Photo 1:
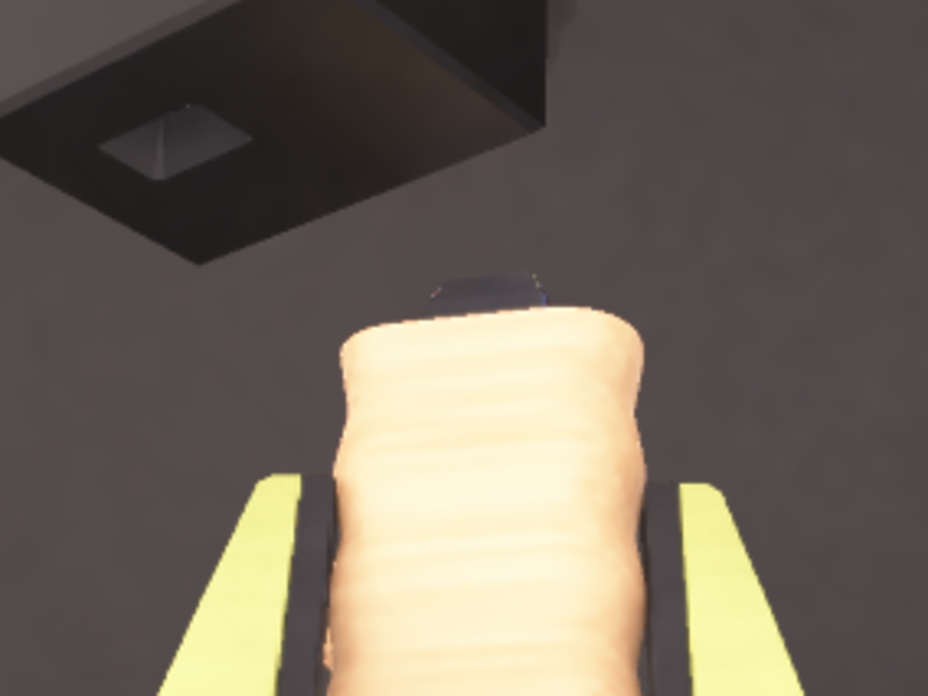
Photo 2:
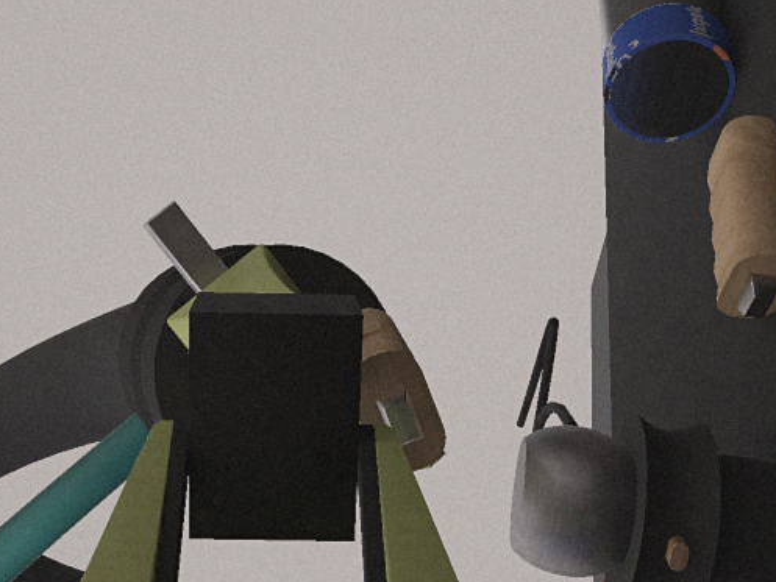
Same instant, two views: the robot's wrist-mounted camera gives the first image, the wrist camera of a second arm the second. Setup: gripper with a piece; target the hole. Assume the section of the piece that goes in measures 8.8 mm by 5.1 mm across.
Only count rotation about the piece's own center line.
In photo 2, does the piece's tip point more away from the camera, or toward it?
toward
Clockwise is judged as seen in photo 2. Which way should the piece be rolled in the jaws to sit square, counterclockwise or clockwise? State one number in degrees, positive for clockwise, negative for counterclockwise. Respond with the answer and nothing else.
-15
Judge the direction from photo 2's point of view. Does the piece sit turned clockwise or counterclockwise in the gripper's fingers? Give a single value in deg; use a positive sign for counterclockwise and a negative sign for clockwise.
-15
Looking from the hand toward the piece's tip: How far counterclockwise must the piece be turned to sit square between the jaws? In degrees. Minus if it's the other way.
-15
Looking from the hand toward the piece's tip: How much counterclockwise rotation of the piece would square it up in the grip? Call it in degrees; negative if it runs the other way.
-15
